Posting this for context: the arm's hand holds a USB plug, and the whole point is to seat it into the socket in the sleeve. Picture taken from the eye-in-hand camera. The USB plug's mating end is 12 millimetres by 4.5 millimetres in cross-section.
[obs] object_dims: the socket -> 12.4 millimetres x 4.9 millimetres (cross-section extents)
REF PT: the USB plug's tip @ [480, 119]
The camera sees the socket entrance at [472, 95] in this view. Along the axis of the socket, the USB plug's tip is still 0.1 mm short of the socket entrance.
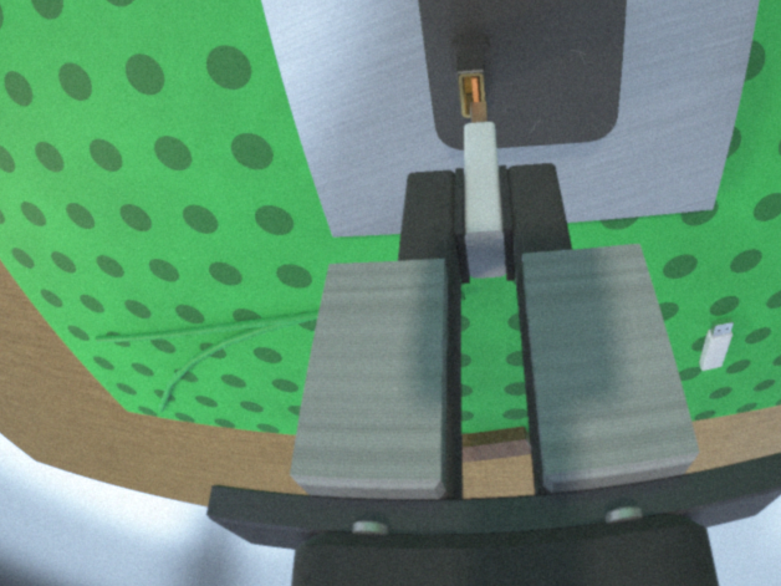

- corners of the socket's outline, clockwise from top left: [461, 76], [479, 75], [482, 113], [465, 115]
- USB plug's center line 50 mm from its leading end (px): [485, 250]
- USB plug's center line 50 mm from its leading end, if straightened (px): [485, 250]
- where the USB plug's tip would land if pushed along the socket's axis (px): [480, 119]
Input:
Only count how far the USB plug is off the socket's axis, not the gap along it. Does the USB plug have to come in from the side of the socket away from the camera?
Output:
Yes
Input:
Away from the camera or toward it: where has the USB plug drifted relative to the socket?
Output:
Away from it
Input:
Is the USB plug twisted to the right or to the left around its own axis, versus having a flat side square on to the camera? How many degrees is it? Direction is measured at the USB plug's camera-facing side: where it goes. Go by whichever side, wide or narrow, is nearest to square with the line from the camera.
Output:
left, 2°
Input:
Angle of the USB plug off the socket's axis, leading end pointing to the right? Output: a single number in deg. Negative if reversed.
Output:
0
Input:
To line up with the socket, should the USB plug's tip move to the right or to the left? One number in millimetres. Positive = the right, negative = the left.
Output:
-2.0
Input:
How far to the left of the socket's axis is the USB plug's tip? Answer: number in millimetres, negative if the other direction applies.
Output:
-2.0
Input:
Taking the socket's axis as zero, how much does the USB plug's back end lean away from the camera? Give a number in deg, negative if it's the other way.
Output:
0
